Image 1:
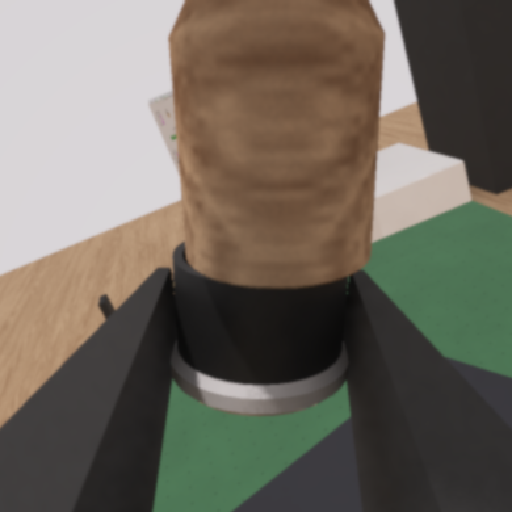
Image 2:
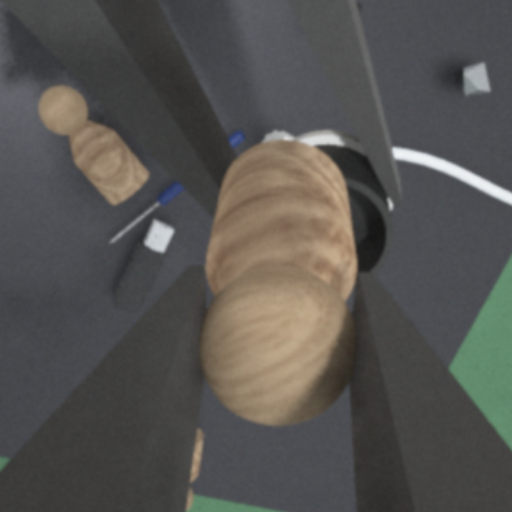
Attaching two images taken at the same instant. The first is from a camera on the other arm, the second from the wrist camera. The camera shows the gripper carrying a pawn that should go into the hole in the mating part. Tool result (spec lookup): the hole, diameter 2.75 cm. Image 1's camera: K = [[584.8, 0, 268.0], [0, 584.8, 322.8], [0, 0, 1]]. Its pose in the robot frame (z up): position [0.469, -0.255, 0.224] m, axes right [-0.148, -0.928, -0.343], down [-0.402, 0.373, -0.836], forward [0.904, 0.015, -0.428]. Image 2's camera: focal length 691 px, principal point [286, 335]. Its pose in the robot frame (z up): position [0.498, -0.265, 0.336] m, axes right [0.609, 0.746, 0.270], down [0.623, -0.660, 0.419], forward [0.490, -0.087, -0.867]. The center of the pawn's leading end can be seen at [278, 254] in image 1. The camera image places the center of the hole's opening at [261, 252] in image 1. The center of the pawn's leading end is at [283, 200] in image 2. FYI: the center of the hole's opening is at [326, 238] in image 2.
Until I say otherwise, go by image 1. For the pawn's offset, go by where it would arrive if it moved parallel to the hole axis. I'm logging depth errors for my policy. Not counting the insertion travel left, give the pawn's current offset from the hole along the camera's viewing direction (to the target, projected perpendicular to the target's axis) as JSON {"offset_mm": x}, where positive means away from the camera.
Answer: {"offset_mm": -15.0}

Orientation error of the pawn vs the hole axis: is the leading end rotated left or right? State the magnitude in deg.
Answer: 2° right

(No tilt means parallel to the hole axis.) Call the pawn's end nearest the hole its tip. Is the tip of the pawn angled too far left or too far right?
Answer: Too far right

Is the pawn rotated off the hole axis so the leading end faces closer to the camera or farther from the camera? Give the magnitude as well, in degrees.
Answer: 1° farther

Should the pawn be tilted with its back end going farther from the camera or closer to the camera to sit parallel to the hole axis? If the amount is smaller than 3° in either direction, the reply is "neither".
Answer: neither

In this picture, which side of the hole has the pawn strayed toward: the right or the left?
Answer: It has strayed toward the right.

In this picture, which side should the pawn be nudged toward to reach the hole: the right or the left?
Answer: It should be nudged toward the left.
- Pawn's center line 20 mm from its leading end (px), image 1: [277, 112]
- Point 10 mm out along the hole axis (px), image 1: [261, 195]
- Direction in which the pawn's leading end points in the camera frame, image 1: [0.02, 0.89, 0.45]
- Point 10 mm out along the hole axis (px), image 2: [327, 261]
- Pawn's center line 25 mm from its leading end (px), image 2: [281, 258]
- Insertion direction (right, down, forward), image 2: [0.03, -0.61, 0.79]
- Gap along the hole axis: 4.9 mm
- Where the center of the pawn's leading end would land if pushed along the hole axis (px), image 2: [284, 190]
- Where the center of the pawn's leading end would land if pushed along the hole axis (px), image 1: [277, 284]
